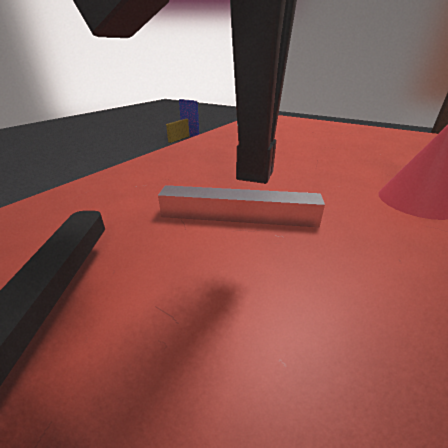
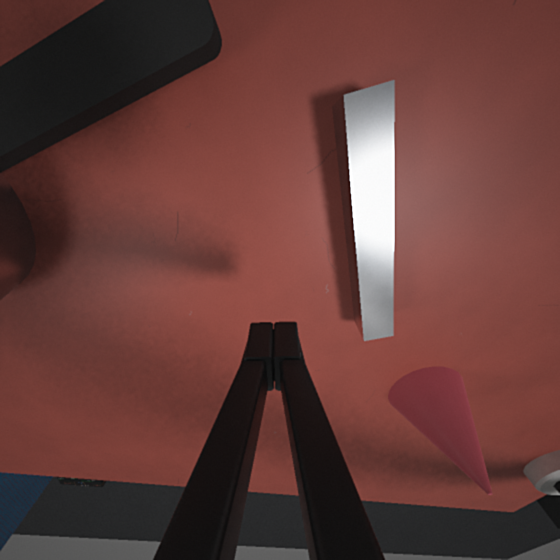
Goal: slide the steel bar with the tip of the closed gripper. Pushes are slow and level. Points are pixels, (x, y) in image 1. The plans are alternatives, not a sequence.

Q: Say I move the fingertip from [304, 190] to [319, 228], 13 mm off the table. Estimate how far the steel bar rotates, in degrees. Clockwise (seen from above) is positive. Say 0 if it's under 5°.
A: 31

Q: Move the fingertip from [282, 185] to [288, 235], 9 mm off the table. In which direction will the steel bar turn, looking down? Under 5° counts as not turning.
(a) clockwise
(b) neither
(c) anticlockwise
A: a

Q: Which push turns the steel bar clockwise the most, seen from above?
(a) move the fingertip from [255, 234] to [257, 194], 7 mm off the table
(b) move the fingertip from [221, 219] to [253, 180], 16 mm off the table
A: (b)

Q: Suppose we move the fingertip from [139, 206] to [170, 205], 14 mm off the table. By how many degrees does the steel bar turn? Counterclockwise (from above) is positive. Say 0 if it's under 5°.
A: 0

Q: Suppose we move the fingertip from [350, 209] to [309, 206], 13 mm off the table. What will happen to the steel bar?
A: It slides along with almost no turn.

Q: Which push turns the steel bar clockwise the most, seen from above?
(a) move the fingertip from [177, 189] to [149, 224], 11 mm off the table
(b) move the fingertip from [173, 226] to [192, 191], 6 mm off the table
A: (b)

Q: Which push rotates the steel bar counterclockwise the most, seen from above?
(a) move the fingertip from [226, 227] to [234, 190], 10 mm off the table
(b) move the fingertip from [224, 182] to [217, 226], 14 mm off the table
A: (b)
